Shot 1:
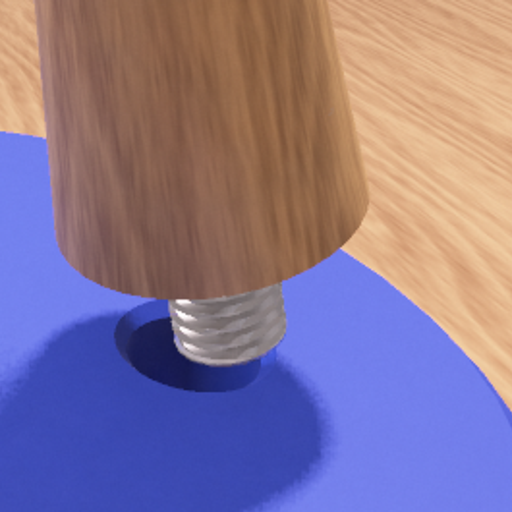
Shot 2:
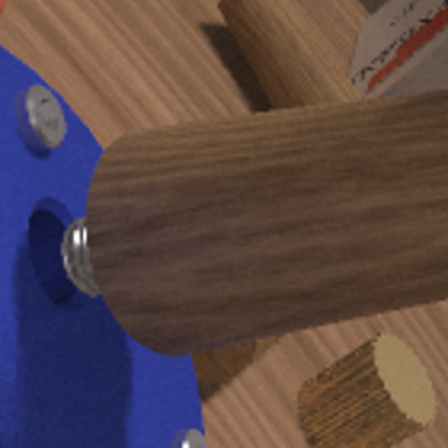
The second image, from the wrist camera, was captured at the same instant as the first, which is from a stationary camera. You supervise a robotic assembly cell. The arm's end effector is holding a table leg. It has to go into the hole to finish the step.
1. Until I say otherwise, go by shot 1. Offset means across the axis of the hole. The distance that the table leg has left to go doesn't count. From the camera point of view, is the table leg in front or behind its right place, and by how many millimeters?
In front, 0.8 mm

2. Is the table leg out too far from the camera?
No
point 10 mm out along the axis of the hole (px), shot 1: x=215, y=221
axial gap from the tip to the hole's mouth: 1.7 mm
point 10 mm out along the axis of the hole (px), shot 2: x=149, y=233
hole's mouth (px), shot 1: x=195, y=344
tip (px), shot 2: x=88, y=256
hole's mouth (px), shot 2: x=60, y=254

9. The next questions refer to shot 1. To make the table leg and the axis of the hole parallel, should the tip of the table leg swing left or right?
left
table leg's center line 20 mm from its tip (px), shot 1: x=191, y=82
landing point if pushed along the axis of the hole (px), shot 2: x=73, y=259

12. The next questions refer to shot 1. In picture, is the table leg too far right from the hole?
Yes

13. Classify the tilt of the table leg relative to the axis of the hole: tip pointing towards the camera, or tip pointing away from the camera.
away
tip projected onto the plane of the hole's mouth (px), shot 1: x=228, y=355
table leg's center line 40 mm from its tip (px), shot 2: x=439, y=195
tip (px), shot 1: x=231, y=335
